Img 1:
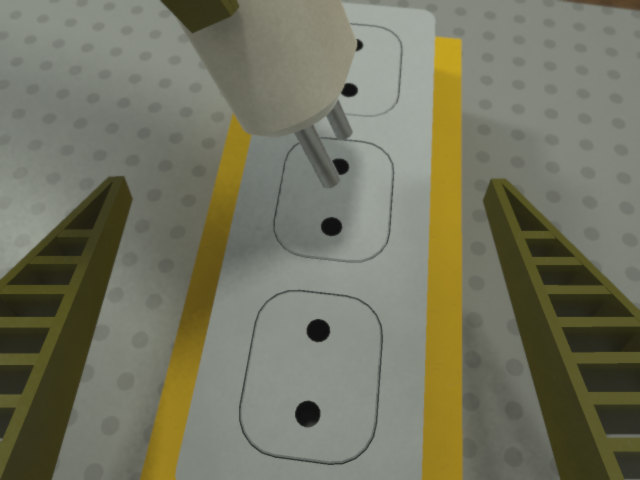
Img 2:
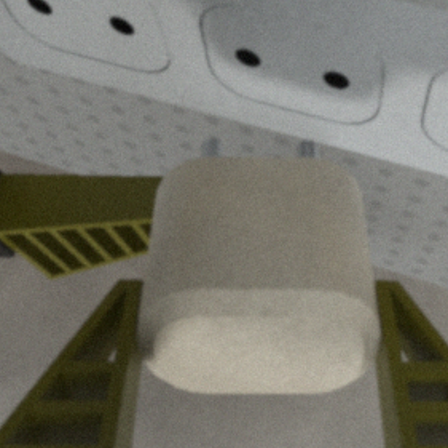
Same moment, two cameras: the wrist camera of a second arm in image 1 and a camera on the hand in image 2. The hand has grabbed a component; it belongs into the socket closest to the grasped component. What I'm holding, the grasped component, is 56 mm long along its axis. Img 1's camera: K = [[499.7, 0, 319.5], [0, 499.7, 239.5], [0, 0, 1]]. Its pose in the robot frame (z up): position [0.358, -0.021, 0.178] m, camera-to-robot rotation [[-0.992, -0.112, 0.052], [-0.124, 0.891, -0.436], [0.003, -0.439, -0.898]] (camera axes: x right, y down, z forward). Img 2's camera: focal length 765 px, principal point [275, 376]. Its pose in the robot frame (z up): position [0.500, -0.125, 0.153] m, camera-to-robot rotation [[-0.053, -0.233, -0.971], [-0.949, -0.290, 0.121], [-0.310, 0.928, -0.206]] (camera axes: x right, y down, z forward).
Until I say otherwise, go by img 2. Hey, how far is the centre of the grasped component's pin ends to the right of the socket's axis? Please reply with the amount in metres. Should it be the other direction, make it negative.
-0.001
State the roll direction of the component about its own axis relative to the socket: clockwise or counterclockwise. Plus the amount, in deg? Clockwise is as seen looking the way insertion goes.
0°
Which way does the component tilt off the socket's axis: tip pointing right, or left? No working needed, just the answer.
Left
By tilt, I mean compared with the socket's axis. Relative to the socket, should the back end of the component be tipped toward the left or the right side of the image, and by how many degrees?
Toward the left side, 11 degrees
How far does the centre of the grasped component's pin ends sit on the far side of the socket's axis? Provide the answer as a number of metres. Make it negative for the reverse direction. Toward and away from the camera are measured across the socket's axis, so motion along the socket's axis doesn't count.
0.001
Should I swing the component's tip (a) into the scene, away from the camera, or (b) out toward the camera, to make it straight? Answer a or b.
b
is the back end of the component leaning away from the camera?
no
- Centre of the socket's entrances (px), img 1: [335, 195]
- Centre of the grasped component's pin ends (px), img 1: [339, 158]
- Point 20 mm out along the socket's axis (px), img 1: [338, 151]
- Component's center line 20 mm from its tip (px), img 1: [302, 84]
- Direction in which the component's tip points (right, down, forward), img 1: [0.41, 0.70, 0.59]
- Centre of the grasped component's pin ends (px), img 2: [259, 147]
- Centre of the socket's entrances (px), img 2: [291, 69]
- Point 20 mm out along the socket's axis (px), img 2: [260, 154]
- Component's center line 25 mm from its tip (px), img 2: [259, 226]
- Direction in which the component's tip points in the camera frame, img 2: [-0.01, -0.76, 0.65]
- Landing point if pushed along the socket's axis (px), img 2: [287, 69]
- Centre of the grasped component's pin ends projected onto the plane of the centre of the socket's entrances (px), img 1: [336, 198]
